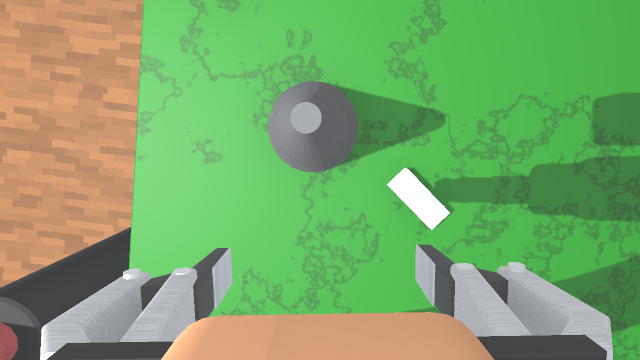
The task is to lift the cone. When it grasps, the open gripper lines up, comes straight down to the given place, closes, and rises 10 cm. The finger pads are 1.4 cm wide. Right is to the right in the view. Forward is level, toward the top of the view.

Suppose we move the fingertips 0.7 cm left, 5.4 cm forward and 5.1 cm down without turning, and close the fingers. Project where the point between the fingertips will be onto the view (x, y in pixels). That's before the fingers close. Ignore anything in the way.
[308, 127]

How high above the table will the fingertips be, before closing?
14.6 cm

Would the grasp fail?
No.

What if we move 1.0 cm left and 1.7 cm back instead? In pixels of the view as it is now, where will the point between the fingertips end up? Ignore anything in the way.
[297, 306]

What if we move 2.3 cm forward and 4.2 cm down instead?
[322, 189]
